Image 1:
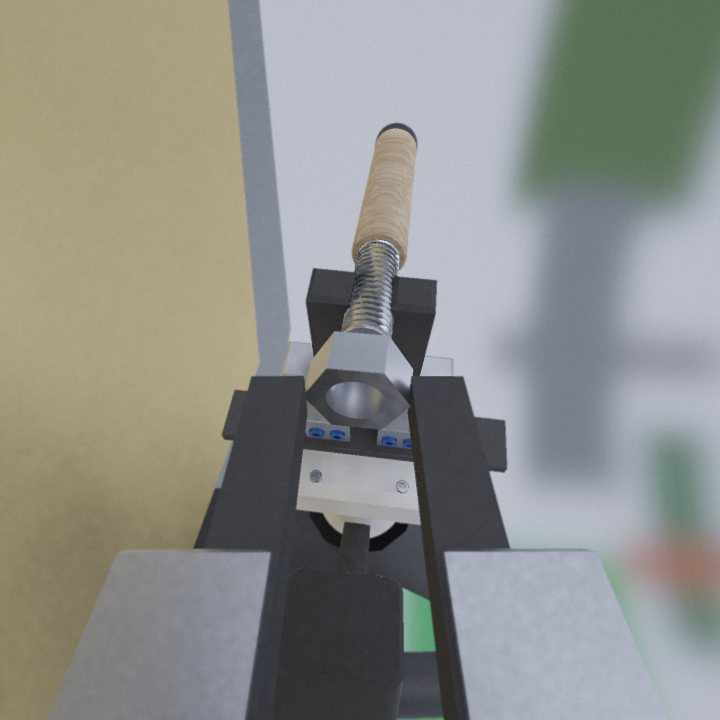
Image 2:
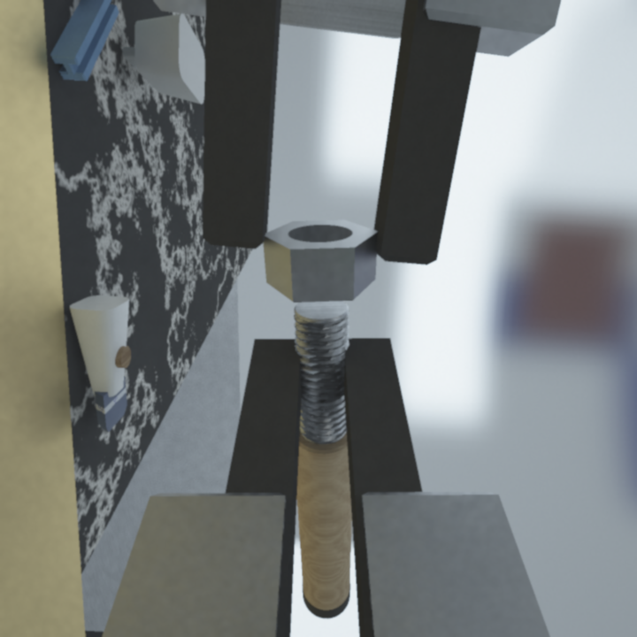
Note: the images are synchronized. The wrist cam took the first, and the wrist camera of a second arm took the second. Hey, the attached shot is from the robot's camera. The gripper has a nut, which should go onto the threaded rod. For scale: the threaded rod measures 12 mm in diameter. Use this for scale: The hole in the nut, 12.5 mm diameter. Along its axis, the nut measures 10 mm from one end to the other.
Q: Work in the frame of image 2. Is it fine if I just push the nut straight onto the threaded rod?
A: Yes. It's lined up and straight, so push it straight on.
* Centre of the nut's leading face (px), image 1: (362, 363)
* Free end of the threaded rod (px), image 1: (364, 344)
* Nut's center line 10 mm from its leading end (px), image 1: (356, 400)
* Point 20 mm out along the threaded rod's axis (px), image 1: (353, 418)
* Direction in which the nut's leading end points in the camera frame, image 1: [0.12, -0.74, 0.66]
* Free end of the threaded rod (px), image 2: (321, 307)
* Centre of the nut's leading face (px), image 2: (321, 282)
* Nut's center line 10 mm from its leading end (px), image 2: (320, 233)
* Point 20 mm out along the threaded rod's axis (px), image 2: (319, 211)
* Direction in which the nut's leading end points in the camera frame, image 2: [0.02, 0.89, 0.46]
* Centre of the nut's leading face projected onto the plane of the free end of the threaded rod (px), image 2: (321, 307)
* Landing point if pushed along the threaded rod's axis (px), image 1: (364, 344)
